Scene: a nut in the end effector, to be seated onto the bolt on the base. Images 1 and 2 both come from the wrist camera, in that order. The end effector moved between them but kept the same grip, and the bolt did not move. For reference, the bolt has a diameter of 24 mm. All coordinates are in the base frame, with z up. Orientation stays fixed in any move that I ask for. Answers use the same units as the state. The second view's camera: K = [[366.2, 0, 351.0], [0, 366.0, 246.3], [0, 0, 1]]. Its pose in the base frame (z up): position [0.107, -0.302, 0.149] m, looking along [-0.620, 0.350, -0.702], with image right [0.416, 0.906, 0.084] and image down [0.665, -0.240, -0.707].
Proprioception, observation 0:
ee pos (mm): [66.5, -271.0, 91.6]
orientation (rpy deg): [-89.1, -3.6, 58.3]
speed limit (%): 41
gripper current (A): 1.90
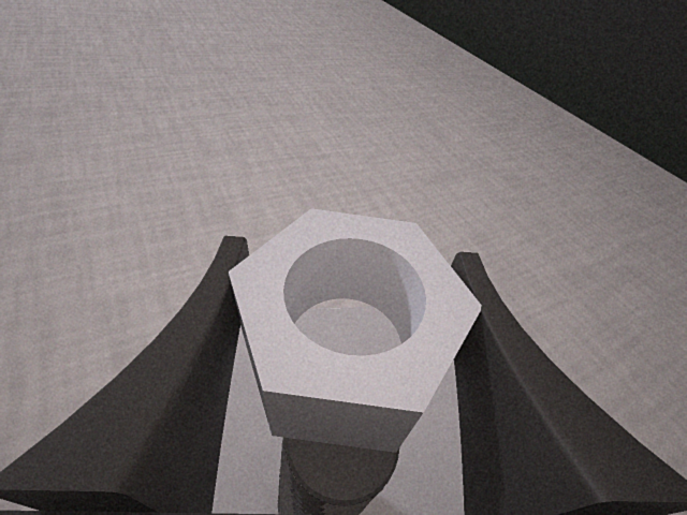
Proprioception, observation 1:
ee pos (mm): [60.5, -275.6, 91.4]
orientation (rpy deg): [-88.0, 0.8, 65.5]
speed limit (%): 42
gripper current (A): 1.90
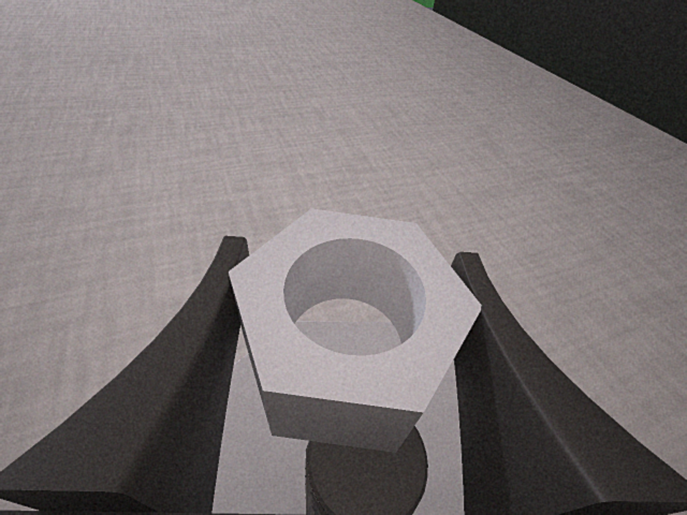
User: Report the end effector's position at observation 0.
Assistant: [66.5, -271.0, 91.6]
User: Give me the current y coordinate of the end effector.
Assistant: -275.6 mm
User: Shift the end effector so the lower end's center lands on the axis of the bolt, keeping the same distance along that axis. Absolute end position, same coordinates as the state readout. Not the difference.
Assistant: [80.0, -279.0, 91.4]
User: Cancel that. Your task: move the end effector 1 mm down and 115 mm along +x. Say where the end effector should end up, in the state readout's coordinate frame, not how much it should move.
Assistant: [175.5, -275.6, 90.4]
